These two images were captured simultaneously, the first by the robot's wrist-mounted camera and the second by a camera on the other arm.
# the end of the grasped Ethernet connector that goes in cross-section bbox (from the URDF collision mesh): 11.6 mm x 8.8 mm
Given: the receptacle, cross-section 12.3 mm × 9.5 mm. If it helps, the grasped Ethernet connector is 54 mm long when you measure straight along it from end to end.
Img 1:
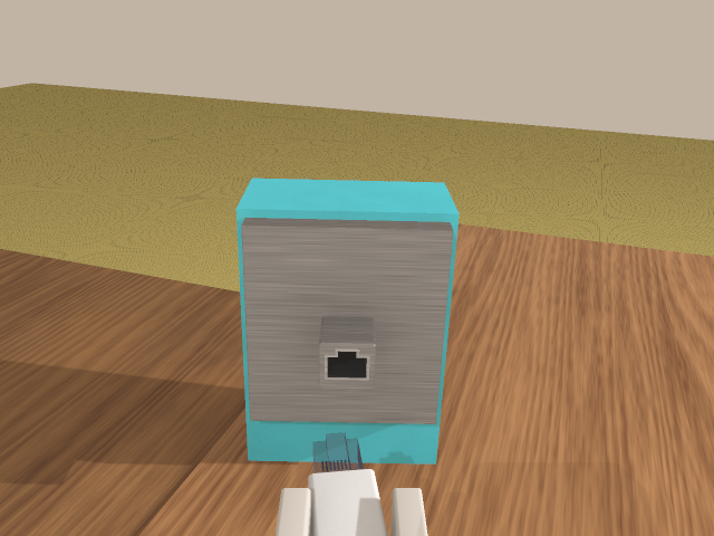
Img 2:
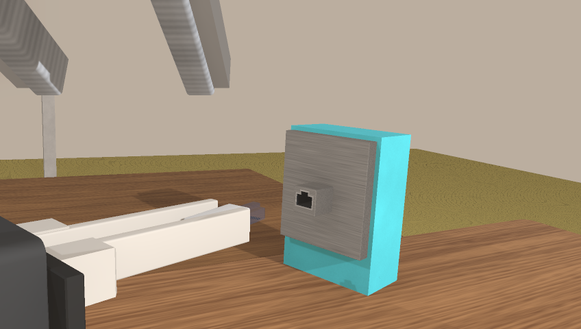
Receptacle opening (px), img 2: [304, 201]
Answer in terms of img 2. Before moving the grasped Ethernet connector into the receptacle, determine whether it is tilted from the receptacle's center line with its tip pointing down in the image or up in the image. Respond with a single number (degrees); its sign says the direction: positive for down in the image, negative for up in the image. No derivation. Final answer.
-5
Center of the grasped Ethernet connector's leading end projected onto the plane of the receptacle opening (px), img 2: [300, 201]
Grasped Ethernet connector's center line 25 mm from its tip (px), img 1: [345, 524]
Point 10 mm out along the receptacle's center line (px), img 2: [293, 203]
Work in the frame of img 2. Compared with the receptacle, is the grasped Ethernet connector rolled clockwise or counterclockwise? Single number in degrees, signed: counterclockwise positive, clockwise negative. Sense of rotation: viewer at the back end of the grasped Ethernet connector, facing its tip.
1
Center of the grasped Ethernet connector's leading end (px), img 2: [256, 211]
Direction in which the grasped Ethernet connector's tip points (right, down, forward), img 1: [-0.12, -0.43, 0.90]
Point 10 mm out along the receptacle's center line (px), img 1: [346, 385]
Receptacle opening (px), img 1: [347, 367]
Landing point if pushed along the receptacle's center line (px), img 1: [338, 369]
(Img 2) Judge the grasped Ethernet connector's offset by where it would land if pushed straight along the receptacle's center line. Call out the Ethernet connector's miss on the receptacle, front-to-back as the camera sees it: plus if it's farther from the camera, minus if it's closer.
+2.9 mm
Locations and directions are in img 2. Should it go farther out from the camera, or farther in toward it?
Farther in toward the camera, 2.9 mm.
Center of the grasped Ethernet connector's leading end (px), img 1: [335, 449]
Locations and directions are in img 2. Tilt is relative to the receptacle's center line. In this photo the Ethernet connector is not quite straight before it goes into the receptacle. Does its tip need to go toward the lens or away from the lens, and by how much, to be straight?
Toward the lens, 5°
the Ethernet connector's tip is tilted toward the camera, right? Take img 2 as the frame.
no
